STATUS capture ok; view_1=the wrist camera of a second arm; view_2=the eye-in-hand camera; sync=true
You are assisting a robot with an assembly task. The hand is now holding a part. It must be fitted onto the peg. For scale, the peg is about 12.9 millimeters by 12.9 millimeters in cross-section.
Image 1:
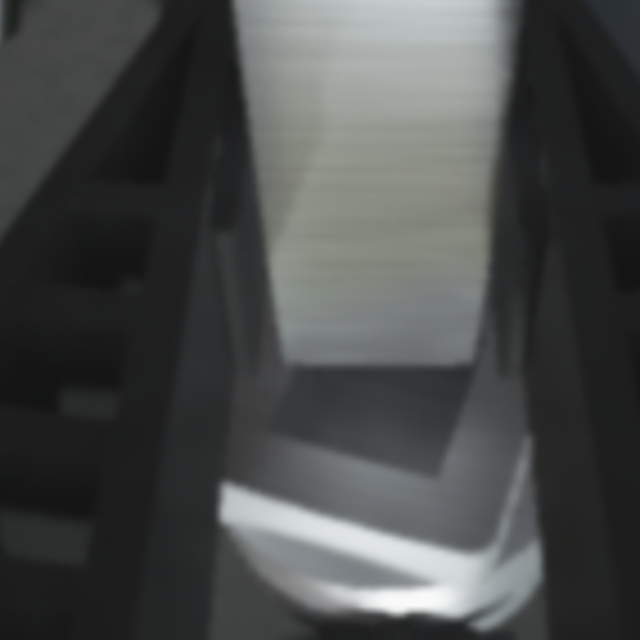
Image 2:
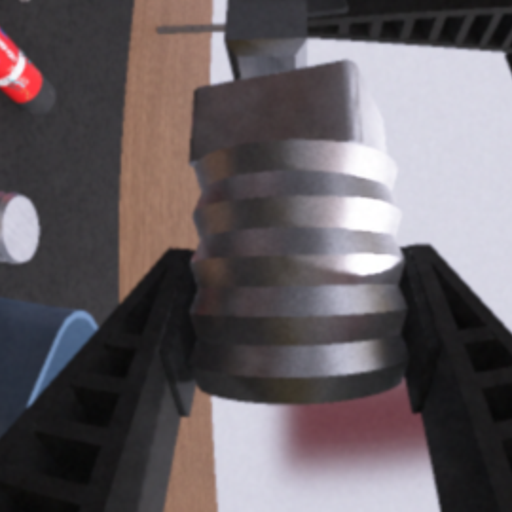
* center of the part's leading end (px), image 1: x=379, y=385
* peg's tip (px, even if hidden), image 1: x=378, y=300
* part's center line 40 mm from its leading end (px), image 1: x=394, y=527
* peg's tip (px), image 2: x=267, y=71
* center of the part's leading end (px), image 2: x=295, y=107
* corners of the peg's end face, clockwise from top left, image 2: x=237, y=57, x=295, y=56, x=295, y=84, x=243, y=85
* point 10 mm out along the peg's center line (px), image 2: x=267, y=128
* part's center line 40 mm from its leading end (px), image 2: x=301, y=375
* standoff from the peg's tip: 6.5 mm
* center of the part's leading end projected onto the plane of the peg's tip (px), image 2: x=294, y=71
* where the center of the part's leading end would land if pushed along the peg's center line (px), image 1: x=379, y=351
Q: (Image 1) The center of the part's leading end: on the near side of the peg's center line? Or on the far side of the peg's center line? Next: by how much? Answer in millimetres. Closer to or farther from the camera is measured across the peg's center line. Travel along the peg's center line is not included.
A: near side, 4.4 mm
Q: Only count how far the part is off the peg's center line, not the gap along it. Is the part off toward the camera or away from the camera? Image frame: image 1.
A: toward the camera
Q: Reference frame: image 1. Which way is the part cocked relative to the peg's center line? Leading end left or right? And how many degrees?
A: left, 2 deg
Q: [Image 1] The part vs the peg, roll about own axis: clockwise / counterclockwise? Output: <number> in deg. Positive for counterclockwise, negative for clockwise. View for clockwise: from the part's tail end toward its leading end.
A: 18
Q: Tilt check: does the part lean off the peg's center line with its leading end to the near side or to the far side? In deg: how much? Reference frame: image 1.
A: 0 deg
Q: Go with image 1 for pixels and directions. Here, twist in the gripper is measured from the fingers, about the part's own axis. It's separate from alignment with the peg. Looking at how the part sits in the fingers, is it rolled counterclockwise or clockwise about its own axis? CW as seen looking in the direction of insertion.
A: counterclockwise
